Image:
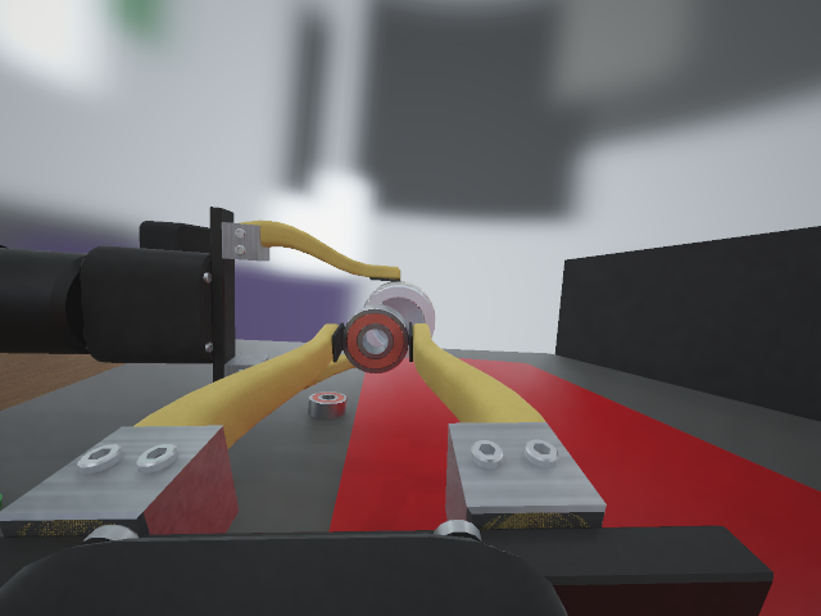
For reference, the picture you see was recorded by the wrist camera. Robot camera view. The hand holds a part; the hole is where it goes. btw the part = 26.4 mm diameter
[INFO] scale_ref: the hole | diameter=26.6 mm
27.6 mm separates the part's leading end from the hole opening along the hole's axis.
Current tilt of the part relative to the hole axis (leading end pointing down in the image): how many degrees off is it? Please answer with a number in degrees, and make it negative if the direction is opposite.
0.5
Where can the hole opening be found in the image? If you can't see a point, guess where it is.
(398, 323)
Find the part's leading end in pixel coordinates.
(377, 335)
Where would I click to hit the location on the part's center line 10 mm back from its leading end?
(375, 341)
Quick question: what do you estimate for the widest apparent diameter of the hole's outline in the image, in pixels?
51 px
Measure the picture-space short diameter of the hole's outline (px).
50 px
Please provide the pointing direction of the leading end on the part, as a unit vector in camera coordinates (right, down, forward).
[-0.02, -0.15, 0.99]
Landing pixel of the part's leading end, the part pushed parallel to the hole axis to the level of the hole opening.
(382, 322)
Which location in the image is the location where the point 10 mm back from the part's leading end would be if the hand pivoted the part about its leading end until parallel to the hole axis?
(375, 341)
